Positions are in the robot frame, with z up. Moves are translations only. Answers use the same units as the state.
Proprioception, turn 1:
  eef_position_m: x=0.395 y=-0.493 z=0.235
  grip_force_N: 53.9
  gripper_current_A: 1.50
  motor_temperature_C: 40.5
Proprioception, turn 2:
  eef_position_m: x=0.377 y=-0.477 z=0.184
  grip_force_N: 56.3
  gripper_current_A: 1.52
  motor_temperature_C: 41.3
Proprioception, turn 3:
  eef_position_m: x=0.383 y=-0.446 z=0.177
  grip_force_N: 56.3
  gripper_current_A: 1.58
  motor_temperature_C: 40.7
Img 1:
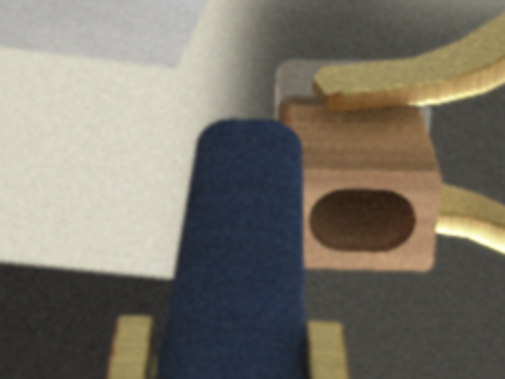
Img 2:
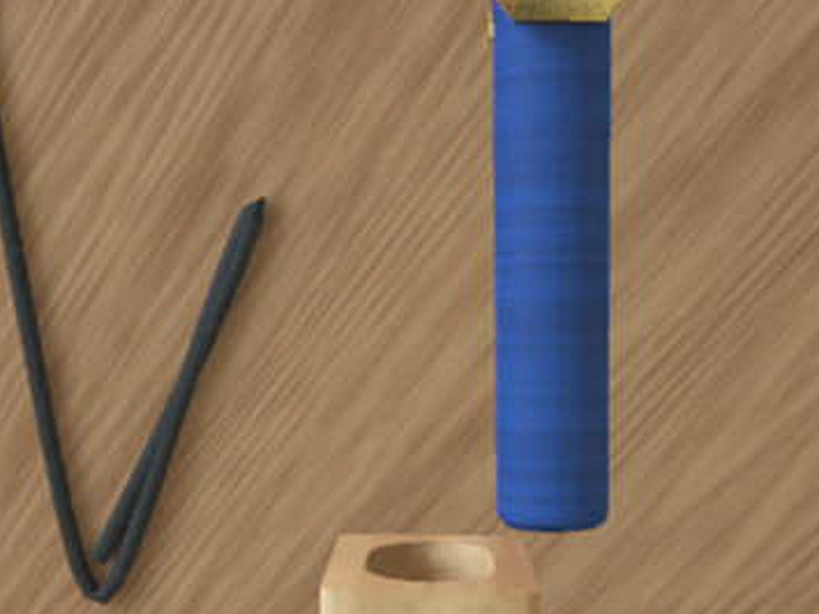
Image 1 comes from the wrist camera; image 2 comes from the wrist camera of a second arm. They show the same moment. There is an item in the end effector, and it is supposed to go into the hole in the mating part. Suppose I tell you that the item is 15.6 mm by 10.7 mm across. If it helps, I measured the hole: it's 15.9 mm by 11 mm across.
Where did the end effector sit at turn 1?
x=0.395 y=-0.493 z=0.235
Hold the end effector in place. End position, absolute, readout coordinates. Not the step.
x=0.383 y=-0.446 z=0.177
